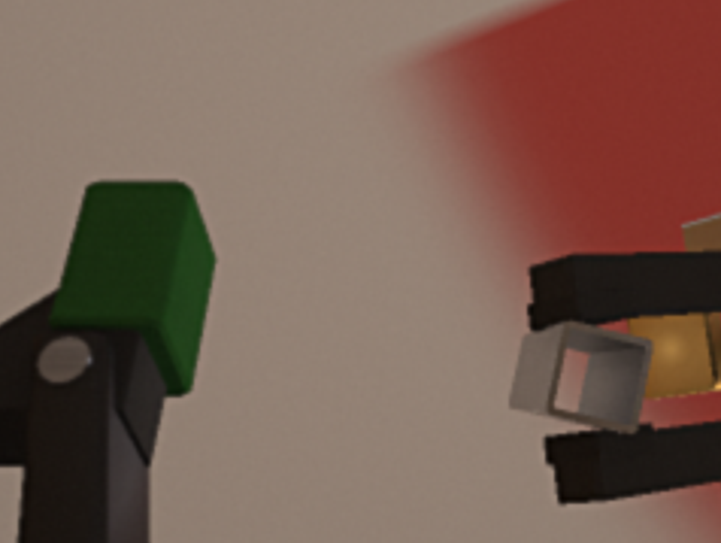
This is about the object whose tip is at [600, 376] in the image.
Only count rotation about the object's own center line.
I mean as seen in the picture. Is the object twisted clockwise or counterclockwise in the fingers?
clockwise
